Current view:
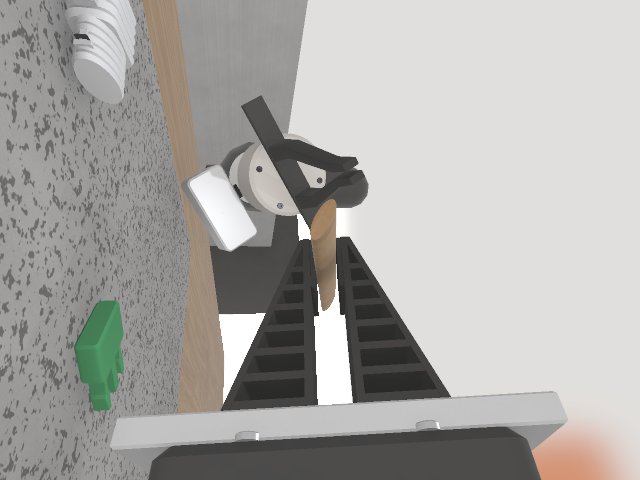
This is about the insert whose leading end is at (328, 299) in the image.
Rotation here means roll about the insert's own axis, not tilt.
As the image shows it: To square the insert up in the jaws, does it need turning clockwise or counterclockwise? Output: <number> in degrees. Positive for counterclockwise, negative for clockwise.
29
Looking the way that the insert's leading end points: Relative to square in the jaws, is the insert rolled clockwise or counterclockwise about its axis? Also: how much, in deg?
Clockwise, 29 degrees
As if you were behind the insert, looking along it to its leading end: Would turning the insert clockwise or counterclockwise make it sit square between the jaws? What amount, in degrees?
Counterclockwise, 29 degrees
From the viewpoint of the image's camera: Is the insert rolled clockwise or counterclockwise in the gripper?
Clockwise
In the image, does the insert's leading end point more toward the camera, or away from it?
Away
